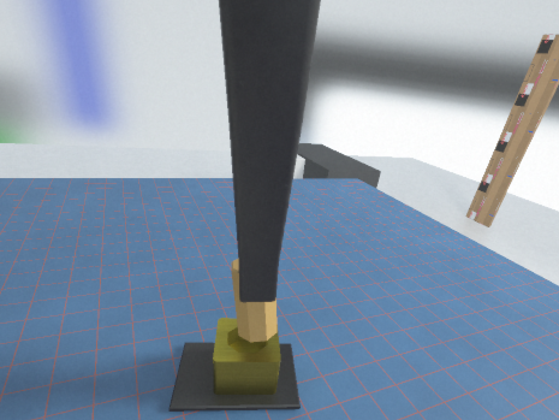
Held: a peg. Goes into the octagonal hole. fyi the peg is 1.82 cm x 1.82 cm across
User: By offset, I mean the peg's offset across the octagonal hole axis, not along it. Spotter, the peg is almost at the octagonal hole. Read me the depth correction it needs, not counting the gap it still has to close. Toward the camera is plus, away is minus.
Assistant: -3 mm
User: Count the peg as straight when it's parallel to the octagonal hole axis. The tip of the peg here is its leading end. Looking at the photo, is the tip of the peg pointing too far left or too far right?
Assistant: It's pointing too far right.
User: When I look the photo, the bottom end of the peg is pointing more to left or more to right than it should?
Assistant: right
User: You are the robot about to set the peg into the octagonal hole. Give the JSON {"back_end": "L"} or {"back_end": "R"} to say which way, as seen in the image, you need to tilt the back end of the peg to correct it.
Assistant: {"back_end": "R"}
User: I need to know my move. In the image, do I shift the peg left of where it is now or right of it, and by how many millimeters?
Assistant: Left of it, 5 mm
